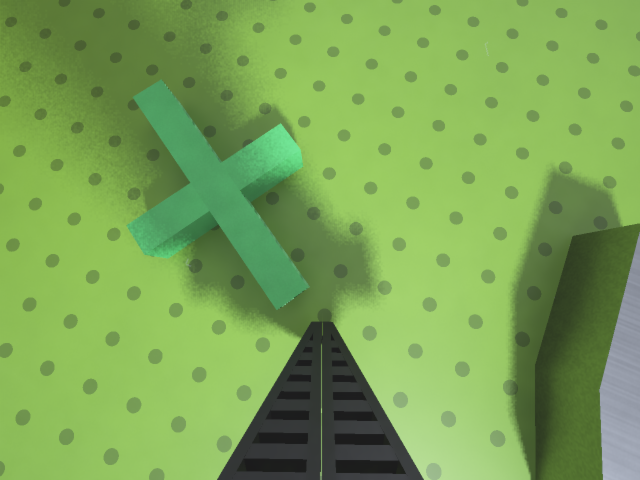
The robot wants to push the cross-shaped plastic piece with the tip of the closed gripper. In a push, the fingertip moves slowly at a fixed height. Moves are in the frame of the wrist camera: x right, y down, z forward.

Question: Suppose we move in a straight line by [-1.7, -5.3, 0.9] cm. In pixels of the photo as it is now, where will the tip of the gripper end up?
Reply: [286, 219]

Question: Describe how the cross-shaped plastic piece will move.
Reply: It slides, and turns counterclockwise by about 15° (seen from above).
